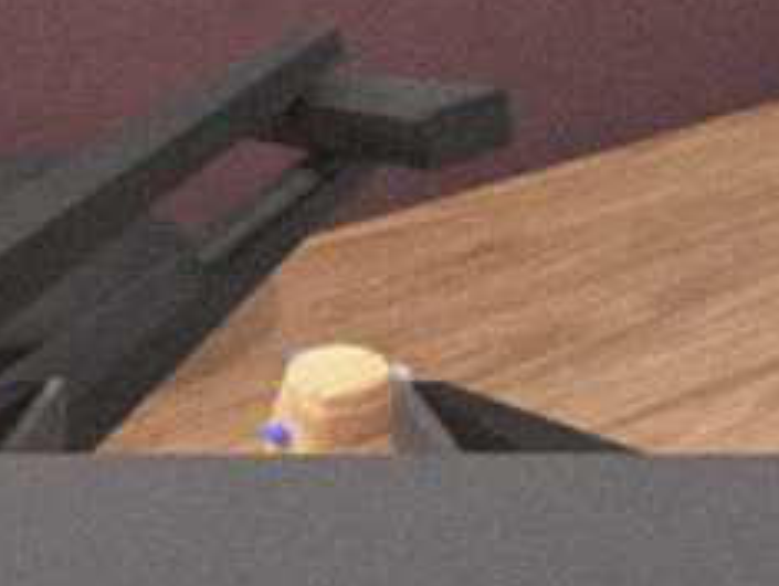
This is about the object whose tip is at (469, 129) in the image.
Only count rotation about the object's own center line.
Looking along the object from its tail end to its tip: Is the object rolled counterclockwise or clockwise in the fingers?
counterclockwise
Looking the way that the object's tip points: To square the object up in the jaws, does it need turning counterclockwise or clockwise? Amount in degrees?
clockwise, 18°
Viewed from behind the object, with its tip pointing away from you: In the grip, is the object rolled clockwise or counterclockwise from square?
counterclockwise
